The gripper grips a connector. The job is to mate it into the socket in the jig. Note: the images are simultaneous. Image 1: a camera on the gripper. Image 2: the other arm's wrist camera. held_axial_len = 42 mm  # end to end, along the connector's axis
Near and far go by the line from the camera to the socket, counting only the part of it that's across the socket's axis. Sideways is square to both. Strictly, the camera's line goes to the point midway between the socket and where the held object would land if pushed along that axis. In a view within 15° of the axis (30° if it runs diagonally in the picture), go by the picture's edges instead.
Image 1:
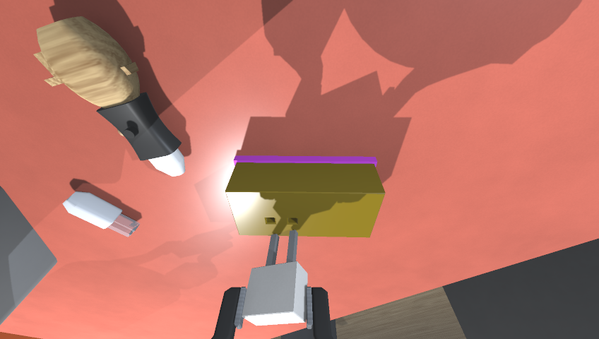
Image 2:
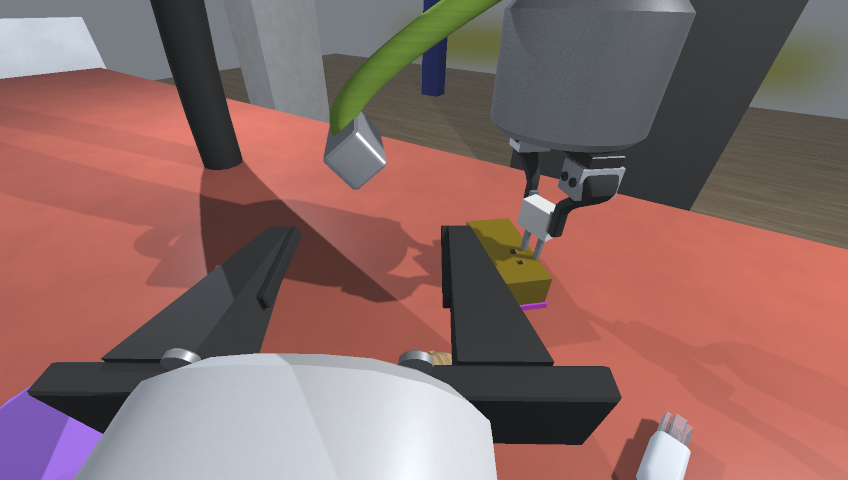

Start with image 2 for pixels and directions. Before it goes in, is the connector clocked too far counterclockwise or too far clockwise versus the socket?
counterclockwise
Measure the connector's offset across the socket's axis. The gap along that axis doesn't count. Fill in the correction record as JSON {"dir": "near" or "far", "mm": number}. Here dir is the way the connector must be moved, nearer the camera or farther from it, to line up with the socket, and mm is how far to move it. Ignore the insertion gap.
{"dir": "near", "mm": 7}
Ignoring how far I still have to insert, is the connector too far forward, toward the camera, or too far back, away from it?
It's too far back.
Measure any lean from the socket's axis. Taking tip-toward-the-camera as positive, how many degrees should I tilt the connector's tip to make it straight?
2 degrees
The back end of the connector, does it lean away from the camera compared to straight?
No
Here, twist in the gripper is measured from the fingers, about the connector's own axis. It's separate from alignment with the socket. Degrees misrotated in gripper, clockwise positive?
-24°
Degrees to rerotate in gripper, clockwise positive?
+24°
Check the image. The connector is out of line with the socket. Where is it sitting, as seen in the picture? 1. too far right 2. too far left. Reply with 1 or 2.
1
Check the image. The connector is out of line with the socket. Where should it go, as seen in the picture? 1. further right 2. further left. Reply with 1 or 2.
2
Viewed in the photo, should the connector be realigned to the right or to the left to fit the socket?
Left
